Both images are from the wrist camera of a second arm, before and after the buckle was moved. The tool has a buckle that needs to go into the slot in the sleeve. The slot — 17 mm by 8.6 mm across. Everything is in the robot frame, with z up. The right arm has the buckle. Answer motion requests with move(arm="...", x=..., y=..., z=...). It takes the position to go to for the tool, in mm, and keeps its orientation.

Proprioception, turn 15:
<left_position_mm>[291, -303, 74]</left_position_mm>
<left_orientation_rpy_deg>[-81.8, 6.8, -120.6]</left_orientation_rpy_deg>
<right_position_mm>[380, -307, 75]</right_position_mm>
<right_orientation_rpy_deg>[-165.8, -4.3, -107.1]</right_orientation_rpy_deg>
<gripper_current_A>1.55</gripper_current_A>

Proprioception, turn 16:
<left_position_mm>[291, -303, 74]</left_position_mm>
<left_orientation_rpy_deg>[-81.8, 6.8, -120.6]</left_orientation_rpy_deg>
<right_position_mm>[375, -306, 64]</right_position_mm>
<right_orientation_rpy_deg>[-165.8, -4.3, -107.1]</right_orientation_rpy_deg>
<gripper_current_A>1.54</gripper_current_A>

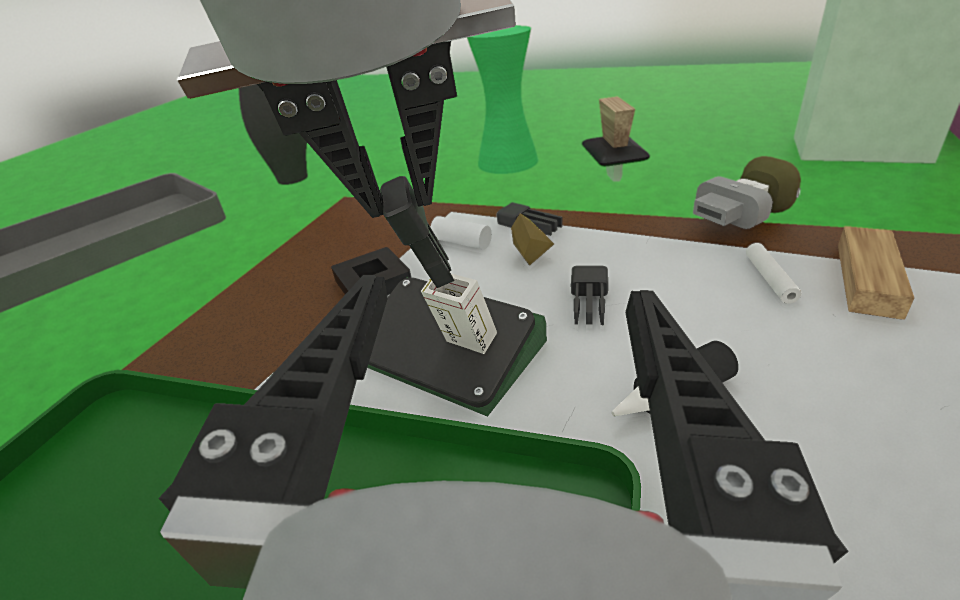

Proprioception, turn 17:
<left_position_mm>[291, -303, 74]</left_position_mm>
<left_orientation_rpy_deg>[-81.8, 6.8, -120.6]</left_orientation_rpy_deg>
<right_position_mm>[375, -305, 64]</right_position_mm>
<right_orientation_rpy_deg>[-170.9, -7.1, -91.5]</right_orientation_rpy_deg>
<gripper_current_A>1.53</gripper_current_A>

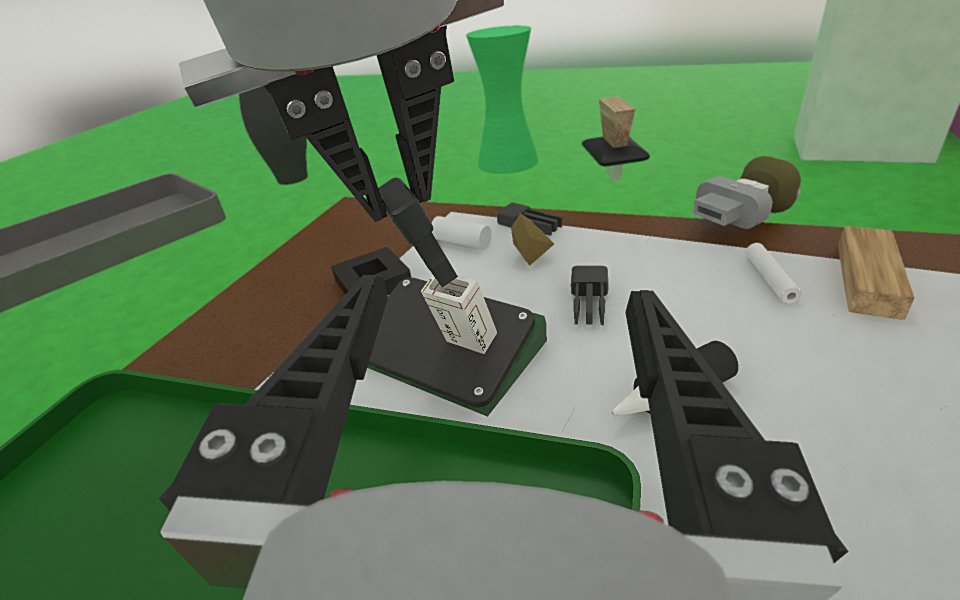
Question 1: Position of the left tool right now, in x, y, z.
[291, -303, 74]
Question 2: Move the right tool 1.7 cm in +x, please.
move(arm="right", x=392, y=-305, z=64)
